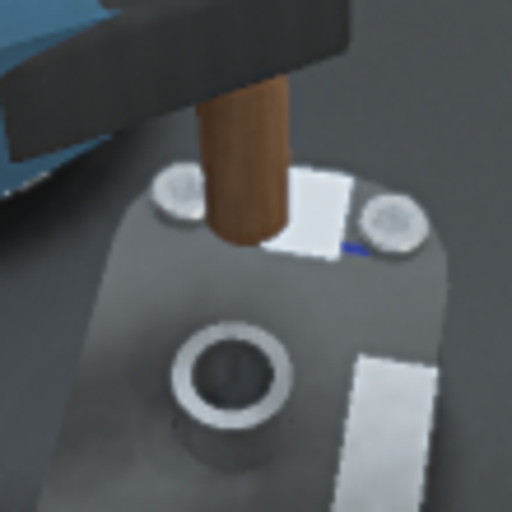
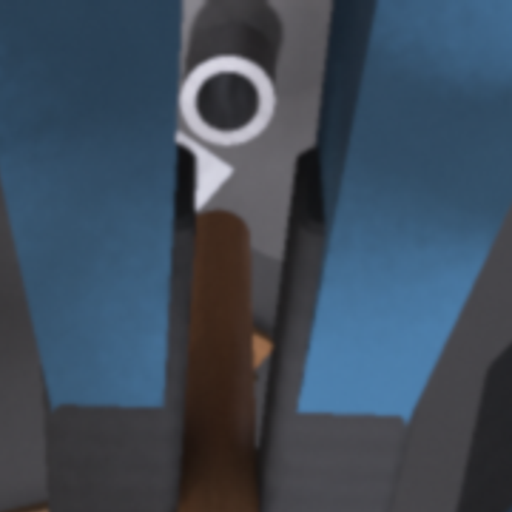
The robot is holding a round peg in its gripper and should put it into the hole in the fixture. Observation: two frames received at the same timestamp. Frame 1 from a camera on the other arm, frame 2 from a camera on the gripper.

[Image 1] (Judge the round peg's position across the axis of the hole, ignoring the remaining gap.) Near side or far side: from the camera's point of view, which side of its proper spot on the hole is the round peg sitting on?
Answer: Far side
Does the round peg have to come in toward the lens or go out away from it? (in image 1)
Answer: in
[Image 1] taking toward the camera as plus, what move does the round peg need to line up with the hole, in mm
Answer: +0.7 mm
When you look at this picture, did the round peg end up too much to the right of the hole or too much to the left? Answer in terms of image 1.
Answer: right
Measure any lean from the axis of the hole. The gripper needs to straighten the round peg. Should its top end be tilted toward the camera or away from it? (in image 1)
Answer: toward
